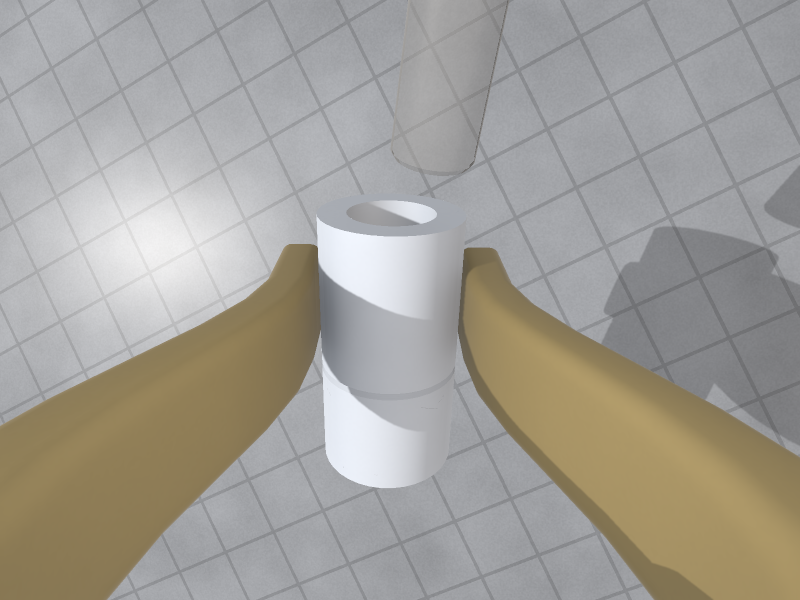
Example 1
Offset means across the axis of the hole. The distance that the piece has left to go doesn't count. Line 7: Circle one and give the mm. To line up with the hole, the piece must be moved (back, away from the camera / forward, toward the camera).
Back, away from the camera, 10.4 mm

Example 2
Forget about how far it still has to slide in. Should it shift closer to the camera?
No

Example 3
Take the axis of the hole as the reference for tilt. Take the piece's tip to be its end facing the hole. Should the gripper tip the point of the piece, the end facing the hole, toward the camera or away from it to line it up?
Toward the camera

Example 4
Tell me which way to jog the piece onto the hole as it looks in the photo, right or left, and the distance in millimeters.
Left, 6.6 millimeters

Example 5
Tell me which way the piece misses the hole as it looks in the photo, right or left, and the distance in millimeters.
Right, 6.6 millimeters

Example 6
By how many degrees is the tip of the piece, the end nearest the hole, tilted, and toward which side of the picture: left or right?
6° to the left
